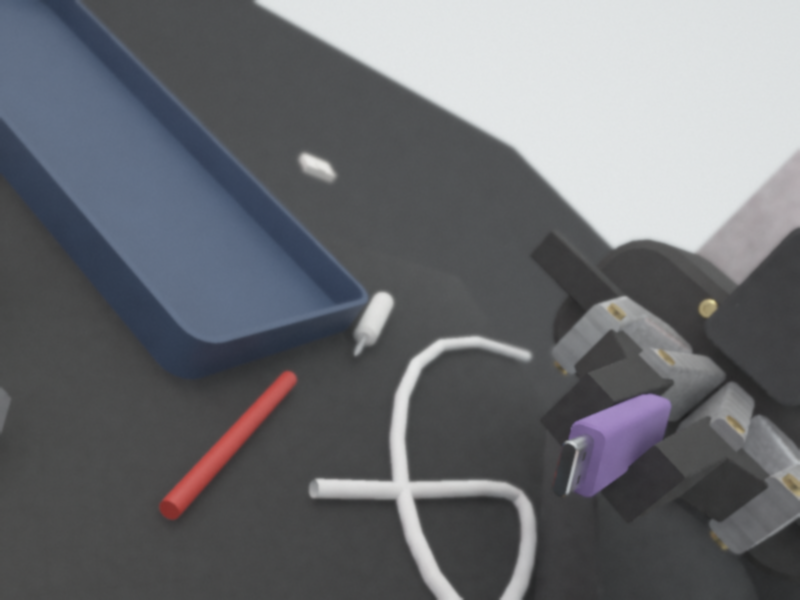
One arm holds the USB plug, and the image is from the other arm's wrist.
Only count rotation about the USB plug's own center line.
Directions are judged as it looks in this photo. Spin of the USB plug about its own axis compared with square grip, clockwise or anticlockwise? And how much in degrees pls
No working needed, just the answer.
31° anticlockwise
